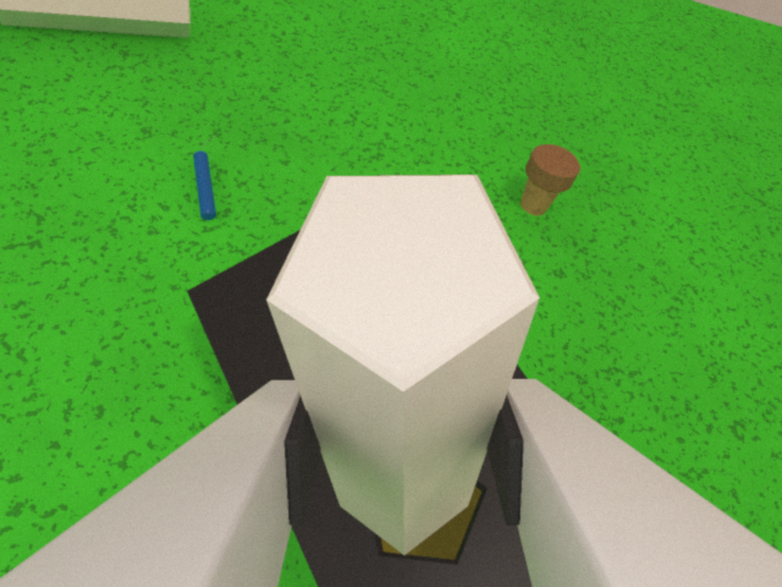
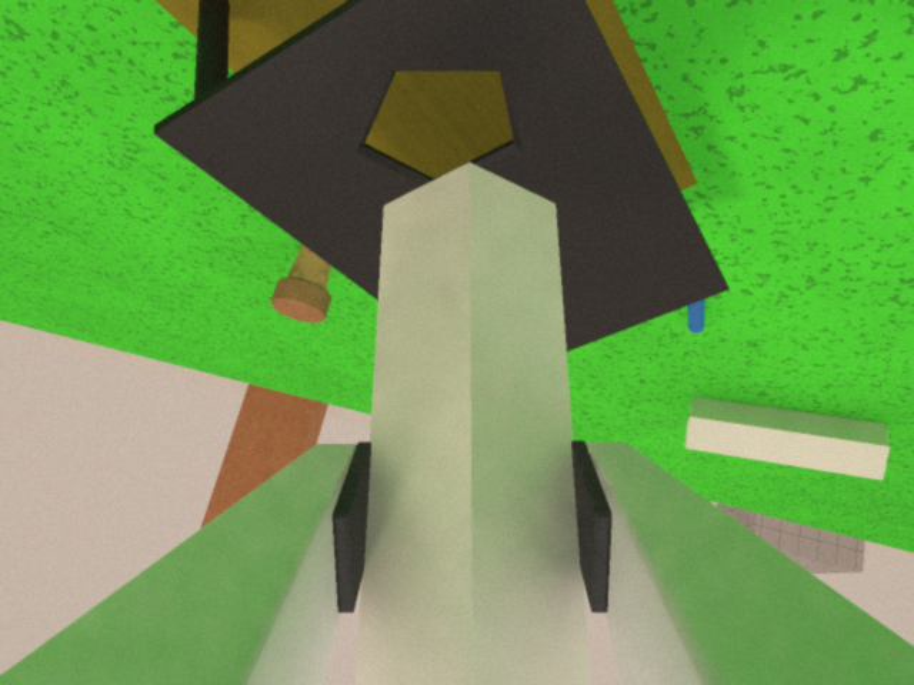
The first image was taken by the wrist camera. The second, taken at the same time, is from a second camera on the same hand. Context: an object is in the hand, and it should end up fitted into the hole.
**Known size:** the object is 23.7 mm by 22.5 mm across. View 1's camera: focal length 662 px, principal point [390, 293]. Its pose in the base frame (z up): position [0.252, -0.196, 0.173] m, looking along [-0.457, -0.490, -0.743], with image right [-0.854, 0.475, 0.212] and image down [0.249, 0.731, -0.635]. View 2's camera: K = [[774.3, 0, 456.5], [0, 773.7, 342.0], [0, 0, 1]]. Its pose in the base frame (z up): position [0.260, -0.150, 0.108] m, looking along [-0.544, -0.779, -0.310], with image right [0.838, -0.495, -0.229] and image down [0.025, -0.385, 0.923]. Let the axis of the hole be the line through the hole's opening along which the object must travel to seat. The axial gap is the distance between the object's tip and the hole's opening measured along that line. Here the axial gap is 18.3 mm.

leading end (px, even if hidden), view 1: [403, 486]
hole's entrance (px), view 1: [422, 503]
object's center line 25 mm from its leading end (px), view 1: [403, 444]
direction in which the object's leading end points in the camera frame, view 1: [0.02, 0.51, 0.86]
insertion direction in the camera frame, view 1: [0.16, 0.48, 0.86]
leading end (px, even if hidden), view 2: [469, 218]
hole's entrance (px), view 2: [442, 130]
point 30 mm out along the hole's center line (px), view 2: [470, 287]
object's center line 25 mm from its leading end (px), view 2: [470, 375]
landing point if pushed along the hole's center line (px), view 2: [452, 126]
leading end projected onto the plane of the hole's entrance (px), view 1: [415, 505]
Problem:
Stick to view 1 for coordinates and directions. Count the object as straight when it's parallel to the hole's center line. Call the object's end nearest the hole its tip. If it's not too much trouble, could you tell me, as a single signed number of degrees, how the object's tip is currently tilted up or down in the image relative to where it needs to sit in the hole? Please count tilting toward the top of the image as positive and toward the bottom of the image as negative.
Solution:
-2°
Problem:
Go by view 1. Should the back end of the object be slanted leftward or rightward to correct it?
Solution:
It should be slanted leftward.
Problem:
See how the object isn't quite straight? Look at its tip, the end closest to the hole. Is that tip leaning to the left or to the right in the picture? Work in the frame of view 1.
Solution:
Left
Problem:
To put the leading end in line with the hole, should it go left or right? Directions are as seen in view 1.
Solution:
right
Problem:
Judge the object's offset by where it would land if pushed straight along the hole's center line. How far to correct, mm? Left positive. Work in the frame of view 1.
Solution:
-1.5 mm
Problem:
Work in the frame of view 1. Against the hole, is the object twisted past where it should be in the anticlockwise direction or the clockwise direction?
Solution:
clockwise
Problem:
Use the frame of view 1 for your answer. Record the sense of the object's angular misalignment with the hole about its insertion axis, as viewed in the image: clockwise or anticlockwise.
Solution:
clockwise
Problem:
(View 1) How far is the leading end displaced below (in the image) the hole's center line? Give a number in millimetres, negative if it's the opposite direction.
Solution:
0.4
